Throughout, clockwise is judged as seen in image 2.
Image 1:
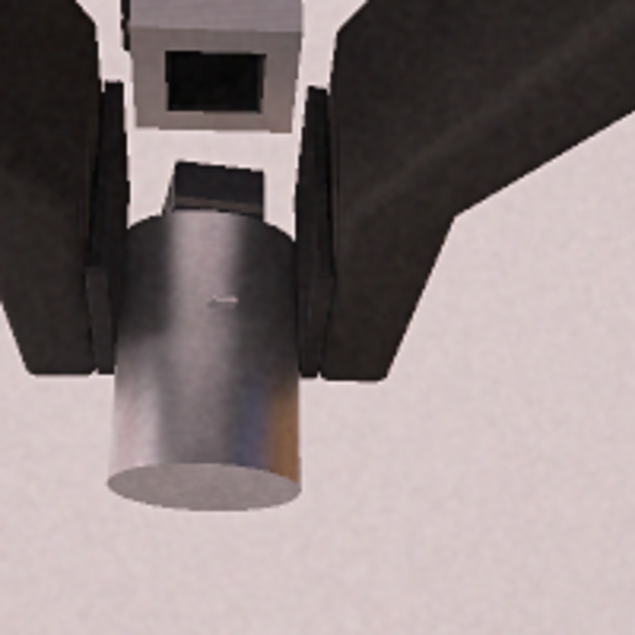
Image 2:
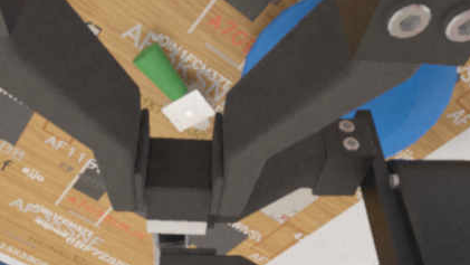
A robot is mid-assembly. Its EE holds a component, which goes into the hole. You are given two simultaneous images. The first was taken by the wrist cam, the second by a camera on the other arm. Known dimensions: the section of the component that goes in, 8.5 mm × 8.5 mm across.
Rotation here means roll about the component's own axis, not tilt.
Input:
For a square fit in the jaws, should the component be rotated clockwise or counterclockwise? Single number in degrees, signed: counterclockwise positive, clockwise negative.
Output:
-9.6
